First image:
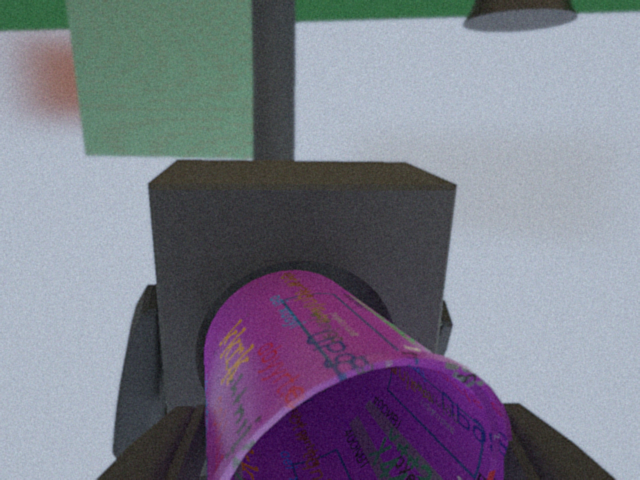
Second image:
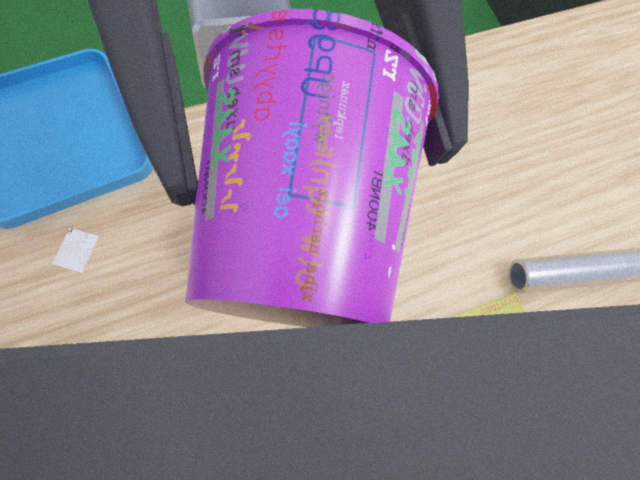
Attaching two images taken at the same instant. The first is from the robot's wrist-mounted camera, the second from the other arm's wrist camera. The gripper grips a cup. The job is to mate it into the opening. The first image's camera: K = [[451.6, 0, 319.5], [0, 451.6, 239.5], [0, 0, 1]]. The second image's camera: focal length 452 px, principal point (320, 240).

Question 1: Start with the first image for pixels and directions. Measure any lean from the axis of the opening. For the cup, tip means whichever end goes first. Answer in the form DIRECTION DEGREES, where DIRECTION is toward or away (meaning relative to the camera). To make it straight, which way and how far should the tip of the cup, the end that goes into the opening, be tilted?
away 2

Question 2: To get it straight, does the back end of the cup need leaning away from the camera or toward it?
Toward the camera

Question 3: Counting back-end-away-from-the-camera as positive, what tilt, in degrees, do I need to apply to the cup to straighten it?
-2 degrees

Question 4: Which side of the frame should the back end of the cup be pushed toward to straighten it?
Left

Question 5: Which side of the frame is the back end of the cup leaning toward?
Right

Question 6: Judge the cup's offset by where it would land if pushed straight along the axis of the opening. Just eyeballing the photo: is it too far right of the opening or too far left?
It's too far left.

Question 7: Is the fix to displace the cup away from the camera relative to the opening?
Yes

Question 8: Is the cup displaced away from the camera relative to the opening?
No

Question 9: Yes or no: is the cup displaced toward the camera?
Yes
